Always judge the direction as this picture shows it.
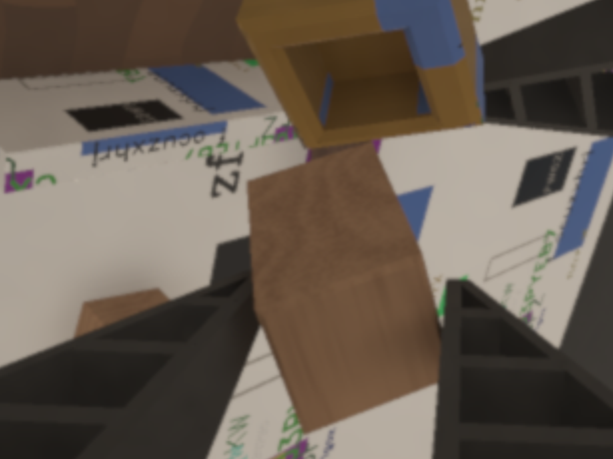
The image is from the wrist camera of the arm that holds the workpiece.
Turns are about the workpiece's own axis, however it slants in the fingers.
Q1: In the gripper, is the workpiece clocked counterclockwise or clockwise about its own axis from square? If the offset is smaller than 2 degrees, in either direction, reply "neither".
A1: Counterclockwise

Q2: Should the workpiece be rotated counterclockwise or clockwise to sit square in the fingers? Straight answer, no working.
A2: Clockwise
